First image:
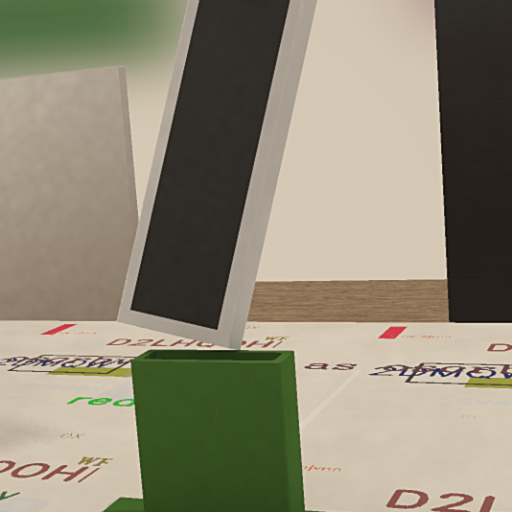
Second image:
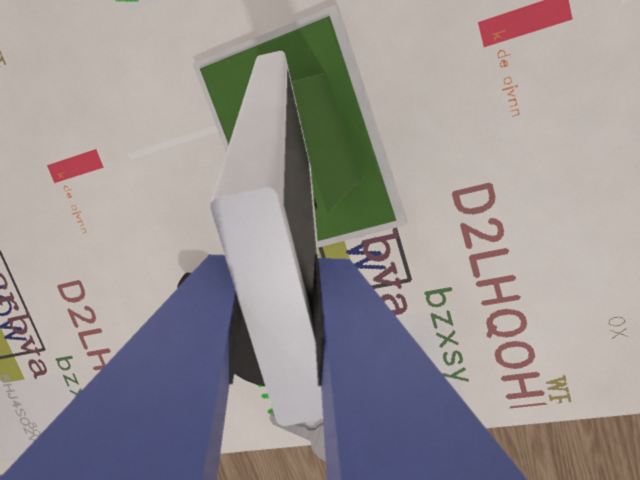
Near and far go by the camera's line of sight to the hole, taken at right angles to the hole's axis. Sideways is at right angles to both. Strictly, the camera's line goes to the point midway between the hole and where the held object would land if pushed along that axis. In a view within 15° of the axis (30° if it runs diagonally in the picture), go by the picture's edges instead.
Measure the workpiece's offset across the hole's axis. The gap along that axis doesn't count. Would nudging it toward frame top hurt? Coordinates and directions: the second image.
Yes
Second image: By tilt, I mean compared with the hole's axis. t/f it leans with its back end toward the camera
true
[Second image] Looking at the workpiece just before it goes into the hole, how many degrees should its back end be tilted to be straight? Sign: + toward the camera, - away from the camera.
-14°
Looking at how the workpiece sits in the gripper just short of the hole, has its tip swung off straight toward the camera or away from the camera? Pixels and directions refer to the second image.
Its tip has swung 14° away from the camera.
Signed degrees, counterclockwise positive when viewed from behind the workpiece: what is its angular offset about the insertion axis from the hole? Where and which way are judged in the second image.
-9
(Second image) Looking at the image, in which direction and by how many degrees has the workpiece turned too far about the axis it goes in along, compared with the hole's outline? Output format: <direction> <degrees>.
clockwise 9
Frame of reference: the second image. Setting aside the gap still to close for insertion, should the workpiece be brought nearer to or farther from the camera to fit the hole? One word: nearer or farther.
farther
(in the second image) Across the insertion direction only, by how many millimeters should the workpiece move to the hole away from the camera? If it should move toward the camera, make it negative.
+9.0 mm
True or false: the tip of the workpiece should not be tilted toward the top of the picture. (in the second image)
True
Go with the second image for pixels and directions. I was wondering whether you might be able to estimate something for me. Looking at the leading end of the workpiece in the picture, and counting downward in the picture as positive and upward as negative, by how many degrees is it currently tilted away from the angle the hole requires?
-14°
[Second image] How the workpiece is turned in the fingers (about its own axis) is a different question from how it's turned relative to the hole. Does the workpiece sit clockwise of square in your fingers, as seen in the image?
No
